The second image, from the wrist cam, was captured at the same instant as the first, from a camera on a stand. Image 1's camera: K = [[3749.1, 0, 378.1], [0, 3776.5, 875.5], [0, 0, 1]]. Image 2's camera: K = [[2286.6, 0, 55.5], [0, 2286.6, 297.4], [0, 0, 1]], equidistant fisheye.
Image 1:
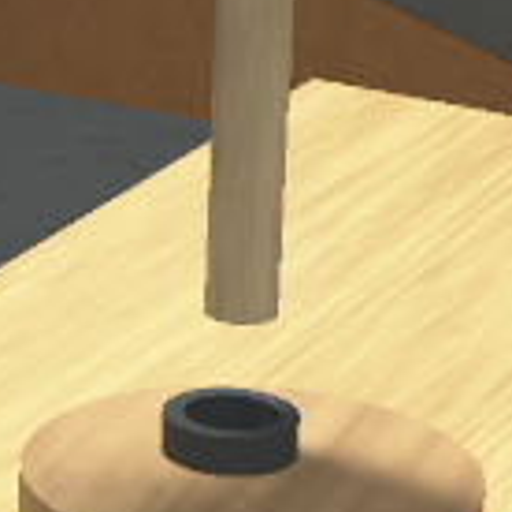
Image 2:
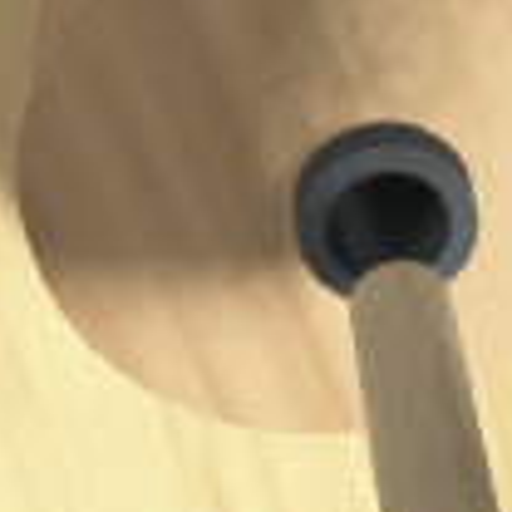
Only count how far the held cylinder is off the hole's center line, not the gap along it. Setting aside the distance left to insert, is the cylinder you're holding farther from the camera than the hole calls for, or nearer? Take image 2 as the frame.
Farther
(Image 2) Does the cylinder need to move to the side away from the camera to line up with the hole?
No
